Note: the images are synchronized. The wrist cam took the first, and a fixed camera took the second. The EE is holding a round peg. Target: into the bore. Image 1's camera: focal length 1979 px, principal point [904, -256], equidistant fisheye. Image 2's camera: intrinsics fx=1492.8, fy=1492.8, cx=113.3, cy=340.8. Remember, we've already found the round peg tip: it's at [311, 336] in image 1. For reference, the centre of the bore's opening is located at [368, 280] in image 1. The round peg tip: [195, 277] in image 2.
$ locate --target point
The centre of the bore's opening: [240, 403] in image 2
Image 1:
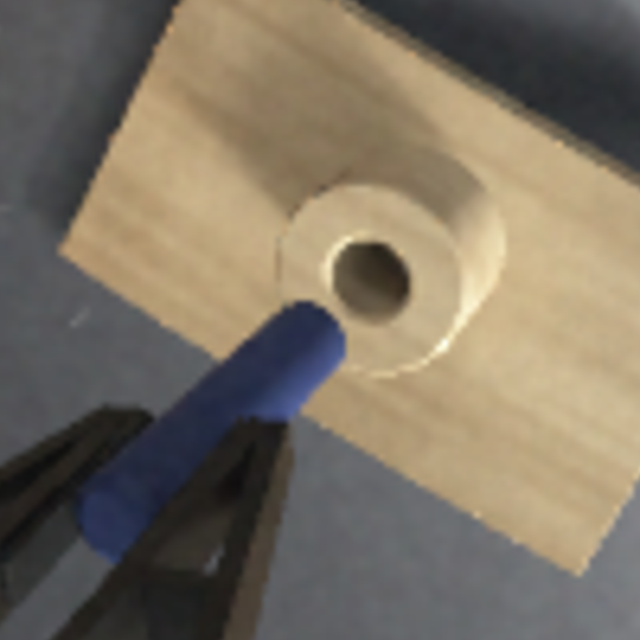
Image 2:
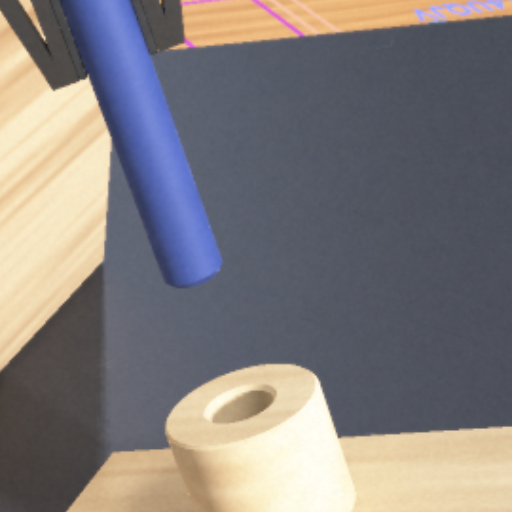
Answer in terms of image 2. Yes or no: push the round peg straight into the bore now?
Yes. It's lined up and straight, so slide it straight in.
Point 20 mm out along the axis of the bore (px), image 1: [308, 338]
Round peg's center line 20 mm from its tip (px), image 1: [239, 405]
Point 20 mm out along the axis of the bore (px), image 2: [193, 272]
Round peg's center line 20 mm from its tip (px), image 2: [144, 136]
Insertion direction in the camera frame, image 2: [0.34, 0.87, 0.37]
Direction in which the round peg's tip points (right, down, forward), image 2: [0.34, 0.86, 0.37]
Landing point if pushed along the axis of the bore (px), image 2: [240, 403]
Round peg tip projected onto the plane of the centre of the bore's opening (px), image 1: [368, 280]
